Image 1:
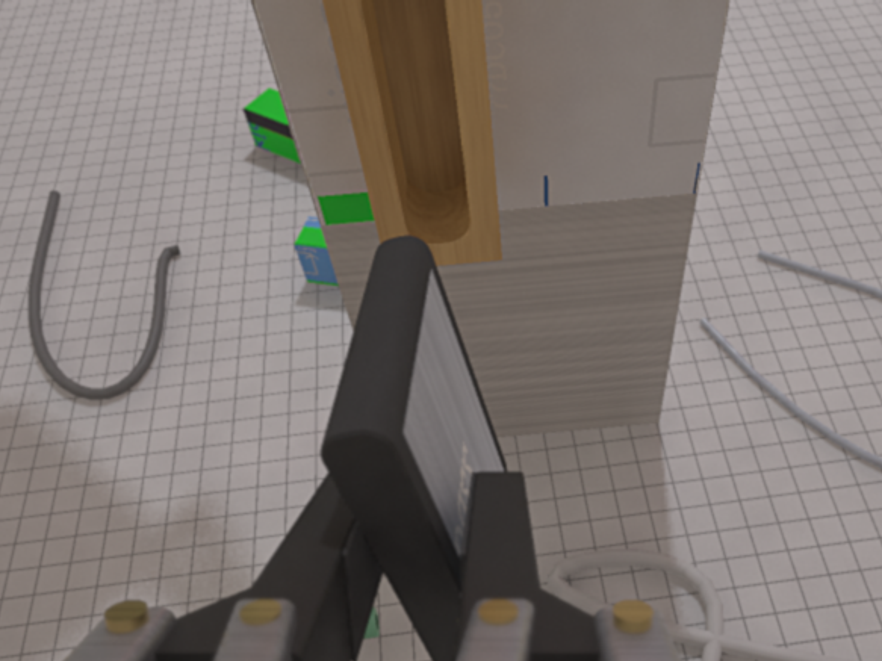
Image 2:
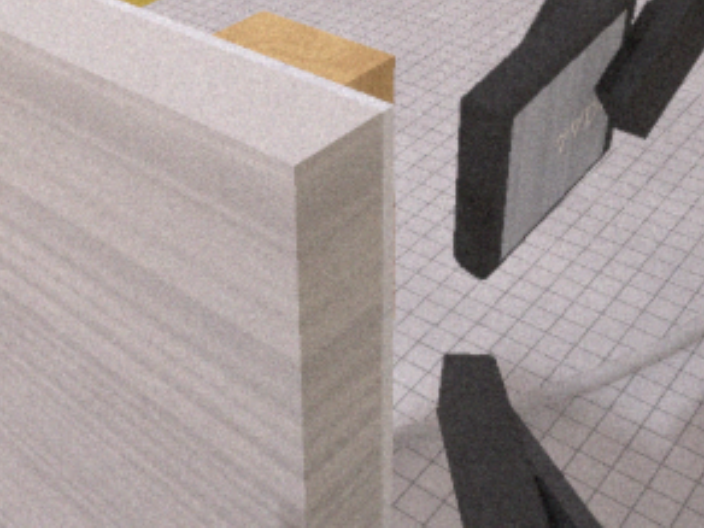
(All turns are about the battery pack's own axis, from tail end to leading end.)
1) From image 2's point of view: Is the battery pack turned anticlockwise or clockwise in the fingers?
clockwise
